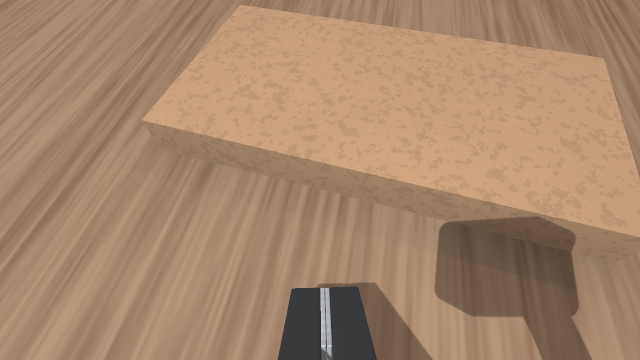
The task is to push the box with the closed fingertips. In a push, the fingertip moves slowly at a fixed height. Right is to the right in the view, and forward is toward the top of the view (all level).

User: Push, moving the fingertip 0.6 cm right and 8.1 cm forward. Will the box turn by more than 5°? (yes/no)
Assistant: yes
